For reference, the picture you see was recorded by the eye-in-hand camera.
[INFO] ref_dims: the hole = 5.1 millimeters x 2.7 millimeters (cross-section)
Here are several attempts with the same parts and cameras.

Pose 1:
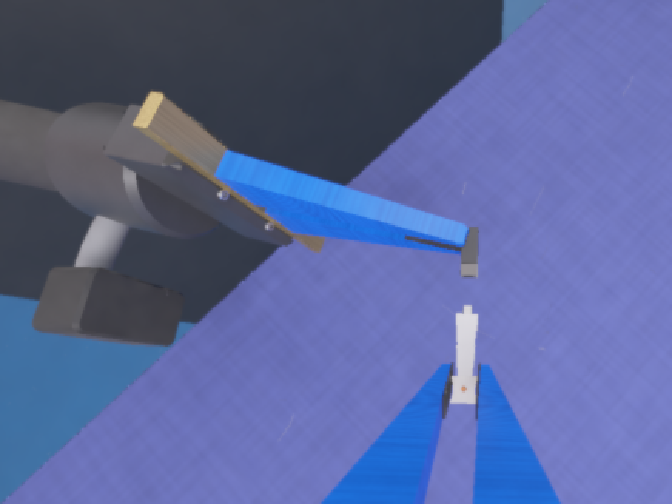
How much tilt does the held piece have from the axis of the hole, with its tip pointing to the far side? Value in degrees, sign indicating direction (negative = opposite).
0
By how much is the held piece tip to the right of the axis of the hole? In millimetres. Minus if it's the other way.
0.0

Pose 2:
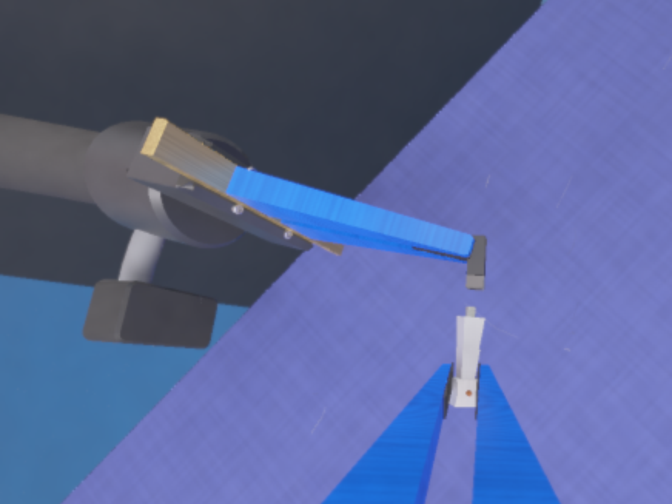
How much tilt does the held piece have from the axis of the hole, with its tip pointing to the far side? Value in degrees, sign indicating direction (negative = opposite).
-6
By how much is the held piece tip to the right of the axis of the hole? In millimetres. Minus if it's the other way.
-1.2

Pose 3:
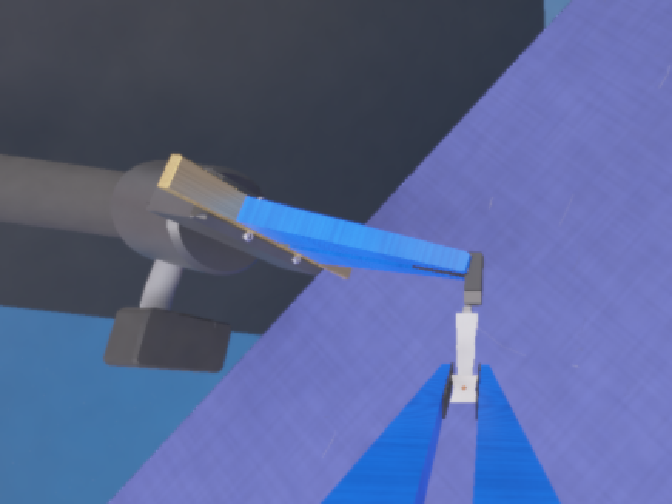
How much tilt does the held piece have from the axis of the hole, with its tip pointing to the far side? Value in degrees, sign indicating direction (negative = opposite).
3
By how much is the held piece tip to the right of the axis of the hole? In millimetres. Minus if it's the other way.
-2.5

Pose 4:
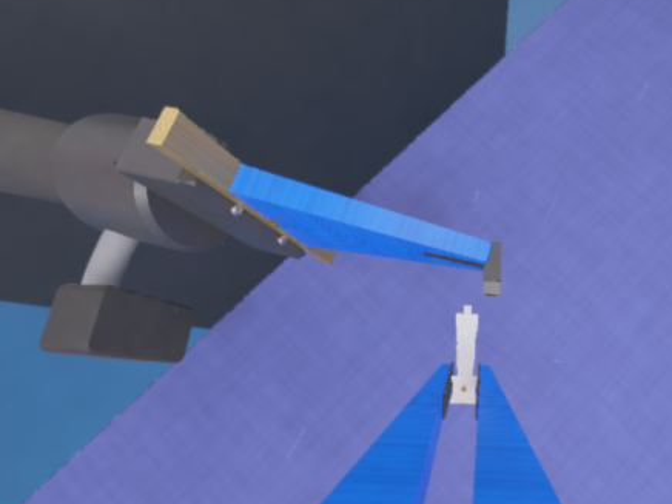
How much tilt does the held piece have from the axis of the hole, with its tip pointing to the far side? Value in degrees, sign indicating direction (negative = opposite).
0
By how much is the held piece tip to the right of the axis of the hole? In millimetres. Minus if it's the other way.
-10.5

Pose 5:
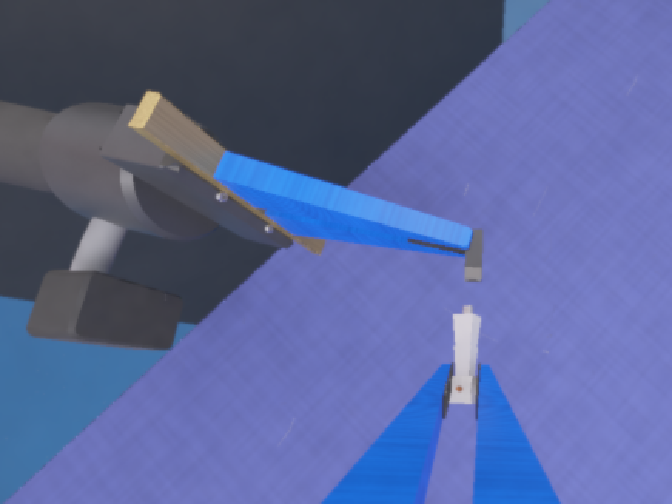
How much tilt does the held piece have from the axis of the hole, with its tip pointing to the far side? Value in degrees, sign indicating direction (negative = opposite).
0
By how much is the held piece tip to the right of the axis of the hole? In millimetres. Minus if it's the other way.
-2.1

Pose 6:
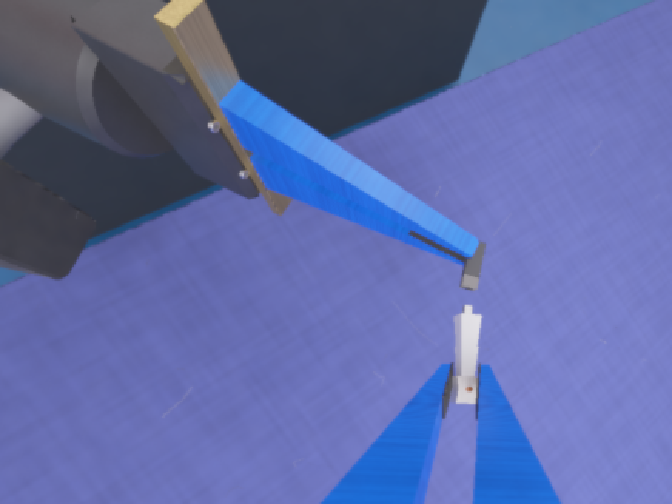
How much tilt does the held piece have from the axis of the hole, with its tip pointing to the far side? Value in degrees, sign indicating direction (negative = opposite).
-2
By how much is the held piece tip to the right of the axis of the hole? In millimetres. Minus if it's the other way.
1.5

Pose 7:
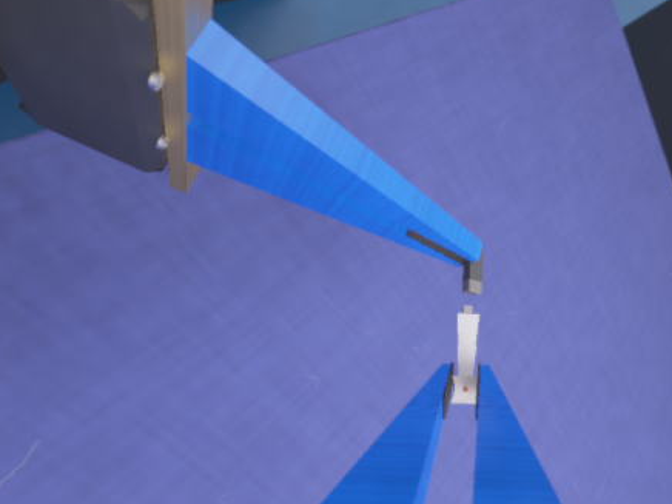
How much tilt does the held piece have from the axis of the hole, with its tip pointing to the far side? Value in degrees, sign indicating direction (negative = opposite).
2
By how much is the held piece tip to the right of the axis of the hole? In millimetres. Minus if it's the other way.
-1.5

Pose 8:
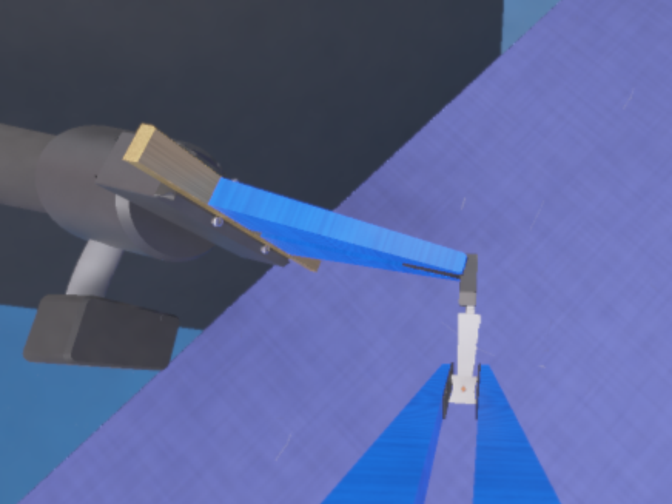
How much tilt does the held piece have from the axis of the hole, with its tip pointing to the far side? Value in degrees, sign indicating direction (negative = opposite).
0
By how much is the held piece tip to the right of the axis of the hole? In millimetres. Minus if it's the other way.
1.3
